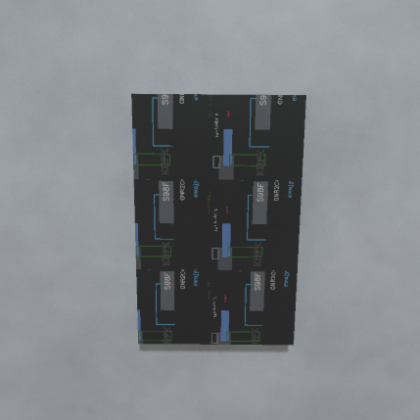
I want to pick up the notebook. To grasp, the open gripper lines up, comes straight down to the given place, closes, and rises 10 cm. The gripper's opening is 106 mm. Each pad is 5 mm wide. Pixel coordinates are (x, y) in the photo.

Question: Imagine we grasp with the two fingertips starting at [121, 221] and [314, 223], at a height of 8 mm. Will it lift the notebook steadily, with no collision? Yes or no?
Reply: Yes
